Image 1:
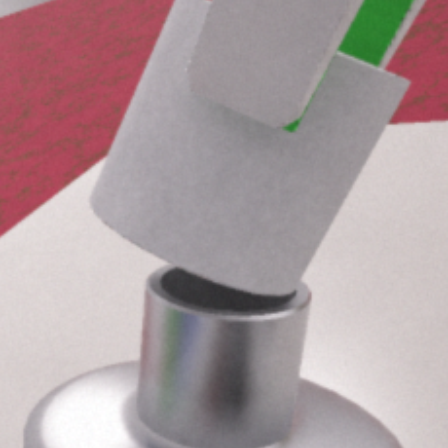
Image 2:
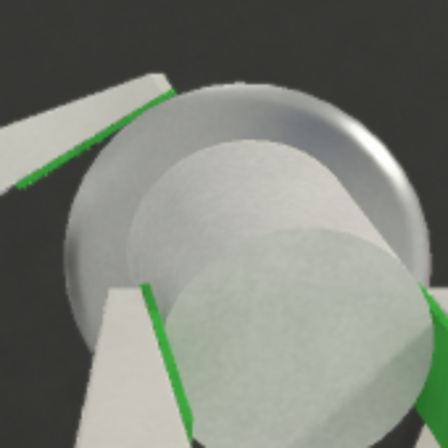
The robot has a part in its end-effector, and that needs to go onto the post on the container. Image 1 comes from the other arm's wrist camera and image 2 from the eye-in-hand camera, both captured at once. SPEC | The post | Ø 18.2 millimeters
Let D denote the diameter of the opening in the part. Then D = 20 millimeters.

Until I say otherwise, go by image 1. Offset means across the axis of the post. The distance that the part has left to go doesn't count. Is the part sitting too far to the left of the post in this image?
Yes

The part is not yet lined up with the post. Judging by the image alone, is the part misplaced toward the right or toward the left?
Toward the left

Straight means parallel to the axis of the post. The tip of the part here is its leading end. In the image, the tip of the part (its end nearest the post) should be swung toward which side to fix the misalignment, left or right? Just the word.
right

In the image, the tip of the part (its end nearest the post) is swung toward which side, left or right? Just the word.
left

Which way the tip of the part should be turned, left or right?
It should be turned to the right.

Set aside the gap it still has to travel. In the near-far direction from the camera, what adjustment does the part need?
Move it nearer the camera.

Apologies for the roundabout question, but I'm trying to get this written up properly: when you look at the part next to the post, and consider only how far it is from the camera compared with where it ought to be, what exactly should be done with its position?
Move it closer to the camera
